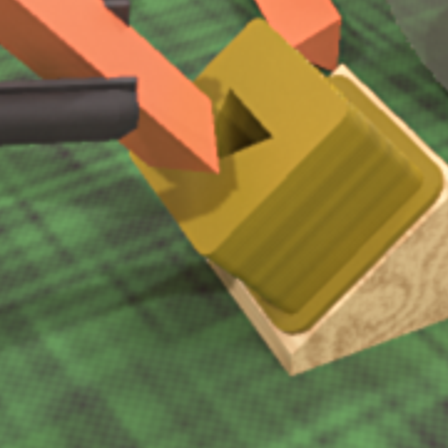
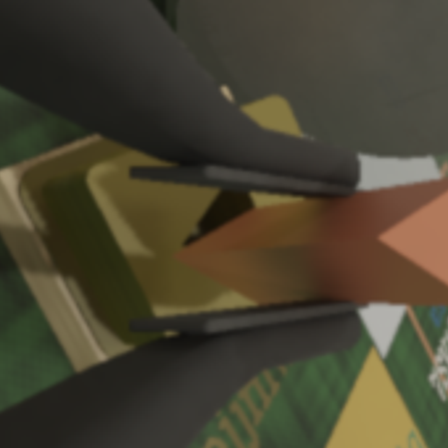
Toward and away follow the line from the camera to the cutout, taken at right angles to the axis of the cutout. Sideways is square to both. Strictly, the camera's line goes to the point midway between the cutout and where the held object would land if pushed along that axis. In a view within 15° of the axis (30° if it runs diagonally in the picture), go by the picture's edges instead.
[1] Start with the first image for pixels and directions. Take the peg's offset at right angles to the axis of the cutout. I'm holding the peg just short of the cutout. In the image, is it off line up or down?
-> down
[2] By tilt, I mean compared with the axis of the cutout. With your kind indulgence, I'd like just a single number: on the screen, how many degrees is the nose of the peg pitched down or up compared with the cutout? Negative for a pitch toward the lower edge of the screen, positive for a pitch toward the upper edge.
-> -2°
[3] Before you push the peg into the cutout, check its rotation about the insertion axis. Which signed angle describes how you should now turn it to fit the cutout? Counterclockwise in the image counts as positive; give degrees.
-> +26°
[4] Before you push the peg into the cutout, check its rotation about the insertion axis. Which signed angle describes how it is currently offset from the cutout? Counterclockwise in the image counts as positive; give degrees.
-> -26°
